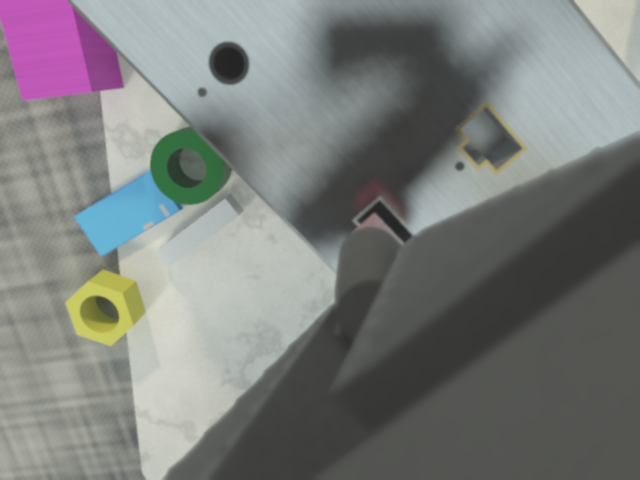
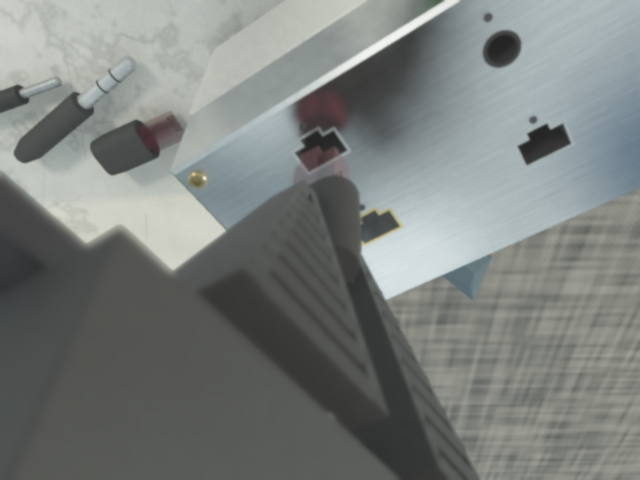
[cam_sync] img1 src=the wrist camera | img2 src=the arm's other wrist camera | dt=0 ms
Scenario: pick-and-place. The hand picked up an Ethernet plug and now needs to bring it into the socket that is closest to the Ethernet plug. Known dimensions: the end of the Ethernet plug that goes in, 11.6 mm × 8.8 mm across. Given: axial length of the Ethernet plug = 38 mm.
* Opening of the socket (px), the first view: (386, 229)
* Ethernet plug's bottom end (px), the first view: (381, 241)
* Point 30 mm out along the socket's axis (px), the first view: (387, 278)
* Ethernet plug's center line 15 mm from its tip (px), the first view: (383, 269)
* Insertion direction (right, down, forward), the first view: [0.10, -0.31, 0.95]
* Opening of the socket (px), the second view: (321, 151)
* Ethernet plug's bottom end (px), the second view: (321, 166)
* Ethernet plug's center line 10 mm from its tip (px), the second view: (320, 189)
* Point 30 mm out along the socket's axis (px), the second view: (321, 220)
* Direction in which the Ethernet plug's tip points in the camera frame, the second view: [0.02, -0.64, 0.77]
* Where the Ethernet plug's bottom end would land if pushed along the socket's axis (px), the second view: (321, 148)
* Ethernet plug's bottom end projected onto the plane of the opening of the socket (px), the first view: (381, 229)

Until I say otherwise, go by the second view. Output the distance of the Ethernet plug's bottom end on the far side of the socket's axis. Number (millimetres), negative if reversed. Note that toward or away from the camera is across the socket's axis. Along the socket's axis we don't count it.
-1

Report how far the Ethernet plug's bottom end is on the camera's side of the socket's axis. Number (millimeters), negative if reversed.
1

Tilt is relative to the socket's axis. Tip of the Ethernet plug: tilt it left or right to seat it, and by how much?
Left by 1.7°

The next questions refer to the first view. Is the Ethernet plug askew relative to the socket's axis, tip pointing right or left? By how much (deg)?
1.3 degrees left
